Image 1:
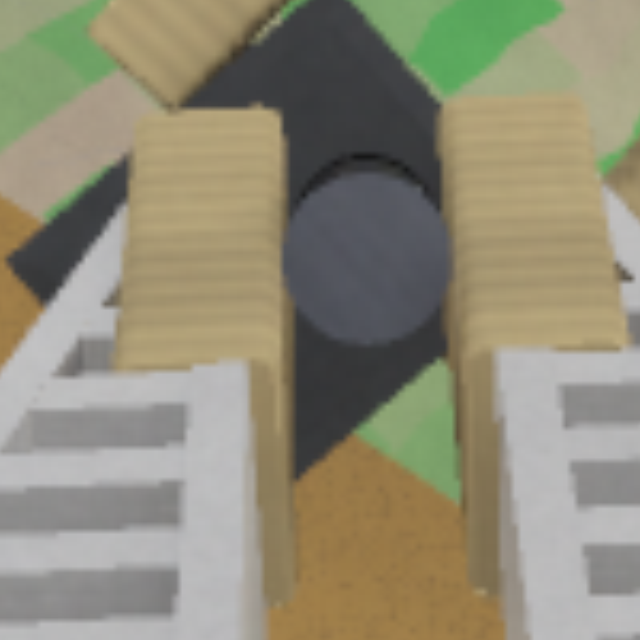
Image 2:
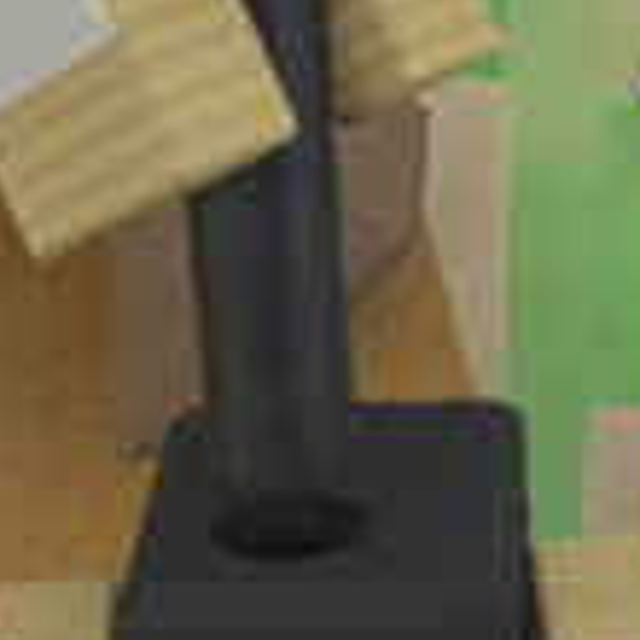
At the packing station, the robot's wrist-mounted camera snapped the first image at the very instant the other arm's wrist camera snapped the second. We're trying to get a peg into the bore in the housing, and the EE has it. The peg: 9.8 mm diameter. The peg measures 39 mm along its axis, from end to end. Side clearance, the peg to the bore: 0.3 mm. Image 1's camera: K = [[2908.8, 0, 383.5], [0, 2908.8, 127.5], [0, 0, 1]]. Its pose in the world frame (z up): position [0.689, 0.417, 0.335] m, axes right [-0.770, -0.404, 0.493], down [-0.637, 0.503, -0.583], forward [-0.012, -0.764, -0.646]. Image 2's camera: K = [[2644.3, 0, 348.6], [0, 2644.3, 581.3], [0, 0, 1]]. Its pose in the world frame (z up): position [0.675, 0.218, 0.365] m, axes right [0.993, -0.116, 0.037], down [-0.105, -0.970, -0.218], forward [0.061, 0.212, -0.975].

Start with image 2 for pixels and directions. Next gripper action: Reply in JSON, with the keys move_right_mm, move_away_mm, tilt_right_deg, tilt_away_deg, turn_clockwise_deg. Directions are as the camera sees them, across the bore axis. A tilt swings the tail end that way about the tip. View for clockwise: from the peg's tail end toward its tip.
{"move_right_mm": 0.0, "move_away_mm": -0.1, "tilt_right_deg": 0, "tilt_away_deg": 0, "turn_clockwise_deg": 0}
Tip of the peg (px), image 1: x=365, y=228
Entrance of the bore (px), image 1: x=365, y=224
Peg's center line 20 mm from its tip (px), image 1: x=366, y=242
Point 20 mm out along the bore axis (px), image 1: x=366, y=237
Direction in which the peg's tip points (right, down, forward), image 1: [-0.01, -0.01, 1.00]
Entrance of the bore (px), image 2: x=290, y=526
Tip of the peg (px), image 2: x=284, y=453
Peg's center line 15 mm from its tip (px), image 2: x=265, y=237
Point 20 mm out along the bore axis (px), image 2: x=266, y=243
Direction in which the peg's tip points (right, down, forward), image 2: [0.06, 0.88, 0.47]
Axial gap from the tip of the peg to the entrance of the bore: 5.4 mm
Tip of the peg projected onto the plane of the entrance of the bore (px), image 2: x=290, y=526
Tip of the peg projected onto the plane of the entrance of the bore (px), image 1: x=365, y=225
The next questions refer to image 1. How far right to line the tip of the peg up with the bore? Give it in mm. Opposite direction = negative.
0.0
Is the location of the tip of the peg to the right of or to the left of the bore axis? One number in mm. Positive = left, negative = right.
0.0
